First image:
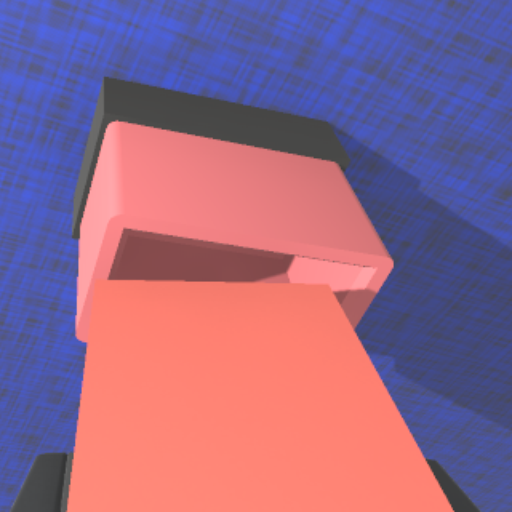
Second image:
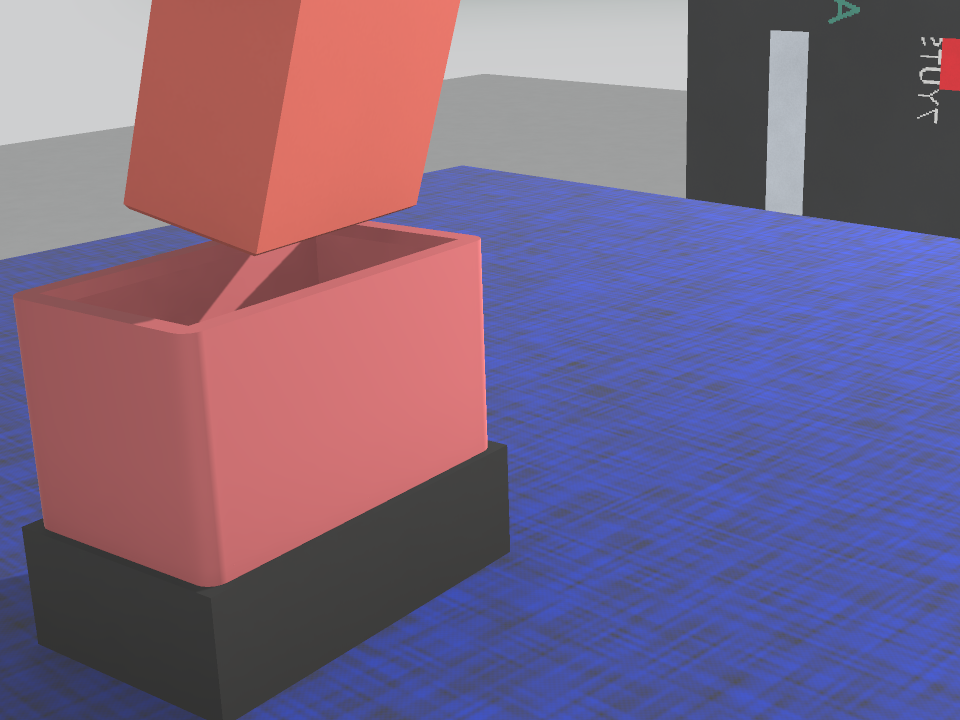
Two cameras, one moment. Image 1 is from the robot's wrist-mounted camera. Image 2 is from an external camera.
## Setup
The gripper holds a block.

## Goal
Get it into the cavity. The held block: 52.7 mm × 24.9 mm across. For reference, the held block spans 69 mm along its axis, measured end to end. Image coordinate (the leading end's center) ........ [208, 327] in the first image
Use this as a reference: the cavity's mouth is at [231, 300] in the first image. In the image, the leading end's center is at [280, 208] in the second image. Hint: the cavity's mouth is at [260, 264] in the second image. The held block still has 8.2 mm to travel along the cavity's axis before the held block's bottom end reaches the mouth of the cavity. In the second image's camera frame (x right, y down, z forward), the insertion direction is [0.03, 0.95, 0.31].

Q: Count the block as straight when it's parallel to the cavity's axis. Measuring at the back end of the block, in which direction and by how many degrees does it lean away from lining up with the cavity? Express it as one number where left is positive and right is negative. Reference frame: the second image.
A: -14°
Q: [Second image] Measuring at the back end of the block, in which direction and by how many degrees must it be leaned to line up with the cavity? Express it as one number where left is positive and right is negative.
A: +14°
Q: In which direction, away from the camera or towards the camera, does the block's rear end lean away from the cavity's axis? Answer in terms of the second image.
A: towards
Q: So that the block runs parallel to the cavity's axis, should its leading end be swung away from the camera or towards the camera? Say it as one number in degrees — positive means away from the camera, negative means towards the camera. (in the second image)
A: -5
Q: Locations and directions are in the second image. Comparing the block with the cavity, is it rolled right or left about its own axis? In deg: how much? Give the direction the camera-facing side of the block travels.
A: right, 12°
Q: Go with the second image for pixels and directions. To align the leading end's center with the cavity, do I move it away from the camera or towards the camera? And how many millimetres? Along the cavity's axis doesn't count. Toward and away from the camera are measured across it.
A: towards, 5.5 mm
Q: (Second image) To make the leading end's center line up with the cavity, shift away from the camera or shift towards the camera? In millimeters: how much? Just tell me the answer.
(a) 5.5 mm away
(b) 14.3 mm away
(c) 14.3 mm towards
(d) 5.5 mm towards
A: d
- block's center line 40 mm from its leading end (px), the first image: [234, 468]
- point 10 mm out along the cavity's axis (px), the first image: [239, 333]
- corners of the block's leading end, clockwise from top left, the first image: [98, 280], [324, 285], [312, 371], [97, 368]
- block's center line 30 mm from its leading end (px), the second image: [312, 32]
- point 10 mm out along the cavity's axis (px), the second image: [255, 205]
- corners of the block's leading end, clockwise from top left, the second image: [129, 208], [301, 169], [410, 207], [254, 256]
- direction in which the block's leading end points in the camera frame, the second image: [-0.22, 0.91, 0.35]
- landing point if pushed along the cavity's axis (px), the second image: [284, 255]
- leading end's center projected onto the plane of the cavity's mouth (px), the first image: [203, 300]
